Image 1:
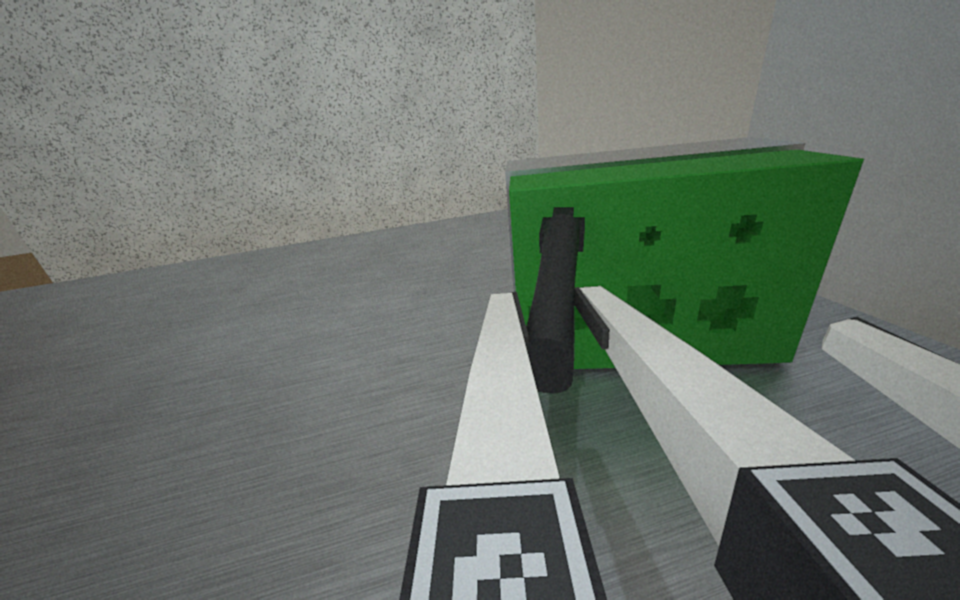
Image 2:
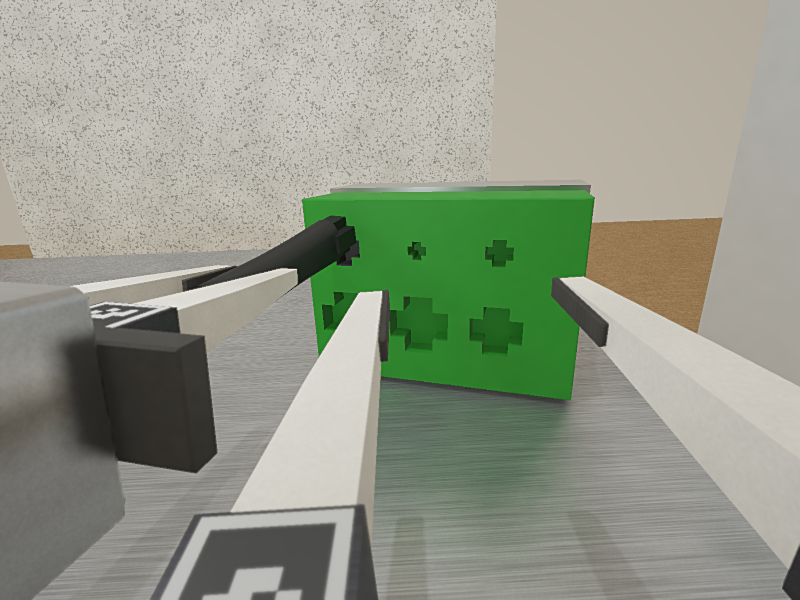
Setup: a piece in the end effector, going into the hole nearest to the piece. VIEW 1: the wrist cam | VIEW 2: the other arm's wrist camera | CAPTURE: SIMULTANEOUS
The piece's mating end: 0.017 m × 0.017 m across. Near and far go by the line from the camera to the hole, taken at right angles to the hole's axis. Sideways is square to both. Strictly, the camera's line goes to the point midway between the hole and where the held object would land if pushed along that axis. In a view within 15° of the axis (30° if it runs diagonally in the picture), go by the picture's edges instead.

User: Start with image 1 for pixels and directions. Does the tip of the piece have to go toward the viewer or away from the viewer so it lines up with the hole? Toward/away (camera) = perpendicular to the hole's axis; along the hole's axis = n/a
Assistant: Away
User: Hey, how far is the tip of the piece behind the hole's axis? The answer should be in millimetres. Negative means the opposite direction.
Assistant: -7.7
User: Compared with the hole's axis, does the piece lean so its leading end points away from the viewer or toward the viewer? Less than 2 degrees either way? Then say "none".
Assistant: Toward
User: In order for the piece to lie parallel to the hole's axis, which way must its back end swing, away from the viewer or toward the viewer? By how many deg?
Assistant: 7 degrees toward
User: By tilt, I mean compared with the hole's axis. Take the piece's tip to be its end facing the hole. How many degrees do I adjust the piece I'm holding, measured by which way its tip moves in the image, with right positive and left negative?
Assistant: -12°
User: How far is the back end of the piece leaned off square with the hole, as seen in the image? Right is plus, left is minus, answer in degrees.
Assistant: -12°
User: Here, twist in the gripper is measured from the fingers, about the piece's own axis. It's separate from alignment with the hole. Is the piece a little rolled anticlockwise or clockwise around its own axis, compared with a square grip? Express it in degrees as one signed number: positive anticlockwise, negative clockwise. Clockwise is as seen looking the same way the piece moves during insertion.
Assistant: 2
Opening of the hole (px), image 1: (559, 242)
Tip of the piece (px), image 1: (563, 225)
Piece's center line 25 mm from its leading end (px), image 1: (559, 256)
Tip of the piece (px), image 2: (341, 232)
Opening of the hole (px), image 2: (343, 248)
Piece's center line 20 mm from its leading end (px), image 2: (316, 247)
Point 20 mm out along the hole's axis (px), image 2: (324, 257)
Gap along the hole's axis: 3.4 mm
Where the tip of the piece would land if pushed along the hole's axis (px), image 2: (344, 231)
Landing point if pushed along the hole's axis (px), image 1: (562, 223)
